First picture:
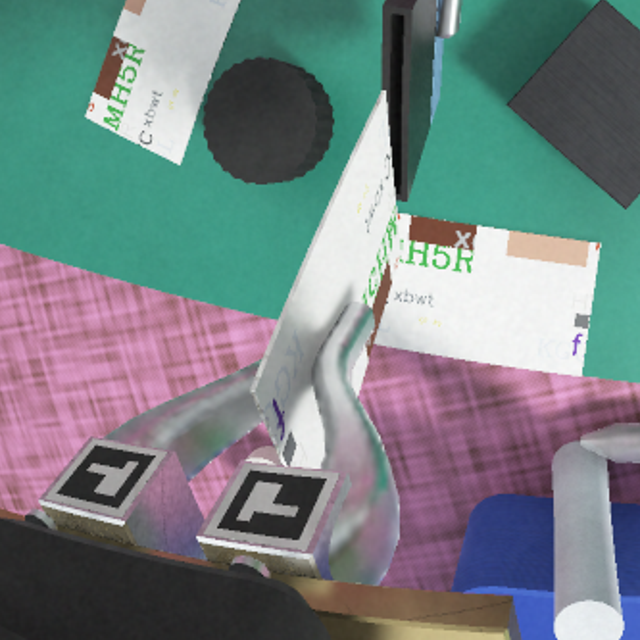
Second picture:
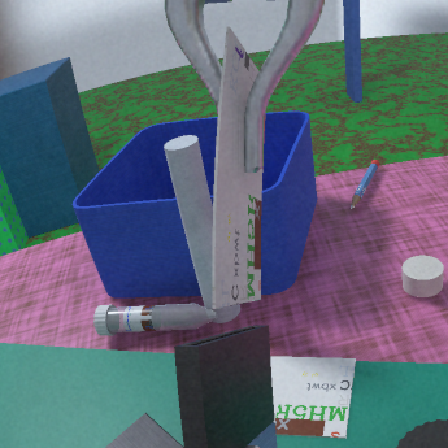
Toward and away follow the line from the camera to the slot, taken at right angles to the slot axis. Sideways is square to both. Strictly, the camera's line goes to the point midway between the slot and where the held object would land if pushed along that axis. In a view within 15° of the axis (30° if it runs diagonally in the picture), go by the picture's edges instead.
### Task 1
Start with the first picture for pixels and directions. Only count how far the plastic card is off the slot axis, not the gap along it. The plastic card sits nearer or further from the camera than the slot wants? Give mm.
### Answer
Further, 14 mm.
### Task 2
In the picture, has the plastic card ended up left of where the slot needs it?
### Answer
No
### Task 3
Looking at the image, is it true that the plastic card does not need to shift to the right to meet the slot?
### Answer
Yes
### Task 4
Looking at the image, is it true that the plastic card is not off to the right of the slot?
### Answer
No
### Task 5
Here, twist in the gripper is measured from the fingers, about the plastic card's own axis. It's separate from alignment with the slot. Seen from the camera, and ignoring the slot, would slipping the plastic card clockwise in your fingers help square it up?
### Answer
No
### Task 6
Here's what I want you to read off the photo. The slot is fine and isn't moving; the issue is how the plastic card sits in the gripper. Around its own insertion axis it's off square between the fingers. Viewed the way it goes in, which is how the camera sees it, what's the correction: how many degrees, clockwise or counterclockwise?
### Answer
8 degrees counterclockwise
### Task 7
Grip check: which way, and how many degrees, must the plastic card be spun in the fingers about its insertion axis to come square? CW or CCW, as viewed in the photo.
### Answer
CCW 8°
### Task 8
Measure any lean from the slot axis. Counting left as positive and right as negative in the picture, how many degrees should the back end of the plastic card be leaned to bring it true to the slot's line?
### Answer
-2°
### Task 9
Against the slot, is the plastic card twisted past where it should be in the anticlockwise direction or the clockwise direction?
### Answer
anticlockwise
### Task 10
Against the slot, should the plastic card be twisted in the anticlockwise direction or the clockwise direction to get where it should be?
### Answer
clockwise
